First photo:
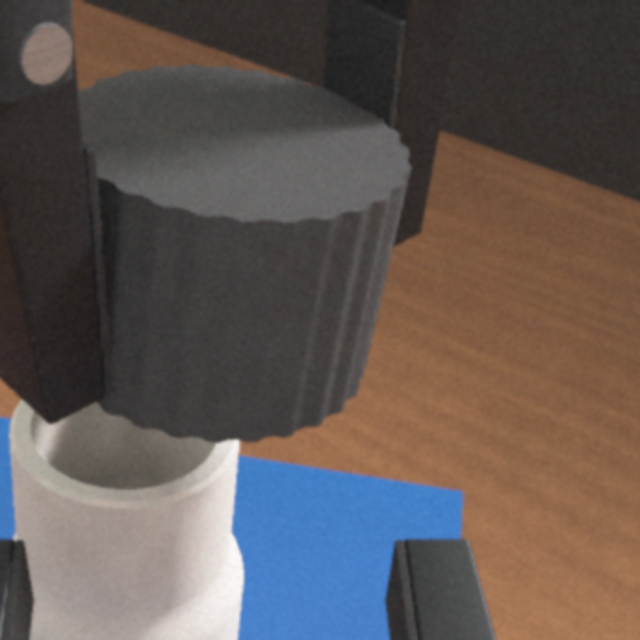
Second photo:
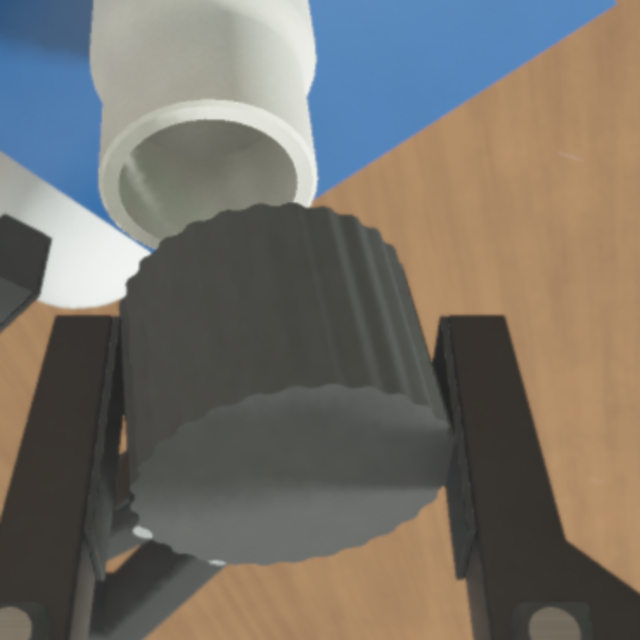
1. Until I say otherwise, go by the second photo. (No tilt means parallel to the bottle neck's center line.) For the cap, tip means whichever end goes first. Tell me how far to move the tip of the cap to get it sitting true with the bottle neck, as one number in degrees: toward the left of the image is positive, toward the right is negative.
-4.2°
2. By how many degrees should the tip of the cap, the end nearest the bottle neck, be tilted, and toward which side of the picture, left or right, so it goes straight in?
4.2° to the right
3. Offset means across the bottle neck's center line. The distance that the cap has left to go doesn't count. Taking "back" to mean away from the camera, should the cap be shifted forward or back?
forward
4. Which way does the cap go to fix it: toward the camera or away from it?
Toward the camera, 7.3 mm.
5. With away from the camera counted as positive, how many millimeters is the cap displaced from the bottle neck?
7.3 mm
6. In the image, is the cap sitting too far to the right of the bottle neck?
Yes
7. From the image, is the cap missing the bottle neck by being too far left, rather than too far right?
No
